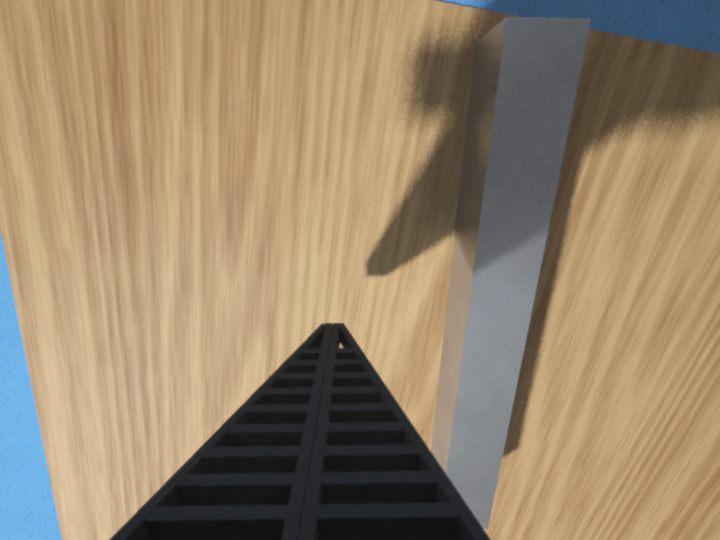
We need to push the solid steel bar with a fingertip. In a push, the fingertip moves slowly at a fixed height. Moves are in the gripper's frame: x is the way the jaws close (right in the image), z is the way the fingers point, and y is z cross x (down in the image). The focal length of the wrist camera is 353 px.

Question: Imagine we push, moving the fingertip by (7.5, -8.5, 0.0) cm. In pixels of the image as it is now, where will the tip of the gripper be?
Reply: (601, 45)

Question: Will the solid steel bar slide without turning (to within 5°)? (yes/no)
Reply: no
